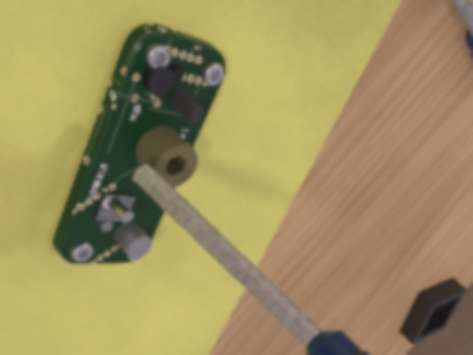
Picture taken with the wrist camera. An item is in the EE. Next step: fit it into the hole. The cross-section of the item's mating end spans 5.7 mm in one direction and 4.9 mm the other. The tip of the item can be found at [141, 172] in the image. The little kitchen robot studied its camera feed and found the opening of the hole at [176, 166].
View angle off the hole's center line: 51.1 deg
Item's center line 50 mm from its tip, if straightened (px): [277, 311]
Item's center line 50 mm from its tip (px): [291, 317]

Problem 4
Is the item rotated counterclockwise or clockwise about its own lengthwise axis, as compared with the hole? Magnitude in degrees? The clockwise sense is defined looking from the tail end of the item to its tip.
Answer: Hard to tell from this view: somewhere between 15.0 deg clockwise and 18.0 deg counterclockwise. I'd look again from closer, or from another side.
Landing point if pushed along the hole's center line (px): [126, 157]

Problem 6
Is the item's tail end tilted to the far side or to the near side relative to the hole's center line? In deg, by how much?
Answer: Far side, 10.0 deg

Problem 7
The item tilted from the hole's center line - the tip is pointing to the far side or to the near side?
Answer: Near side

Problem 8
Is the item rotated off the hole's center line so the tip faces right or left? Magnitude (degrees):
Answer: Left, 1.4 deg

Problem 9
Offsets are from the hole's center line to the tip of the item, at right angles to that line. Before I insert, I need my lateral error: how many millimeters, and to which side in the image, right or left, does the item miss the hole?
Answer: 7 mm, left

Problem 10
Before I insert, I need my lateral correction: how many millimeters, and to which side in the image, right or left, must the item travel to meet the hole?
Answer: 7 mm, right

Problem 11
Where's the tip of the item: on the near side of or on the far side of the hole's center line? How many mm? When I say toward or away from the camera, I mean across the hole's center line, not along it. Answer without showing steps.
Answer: Near side, 14 mm
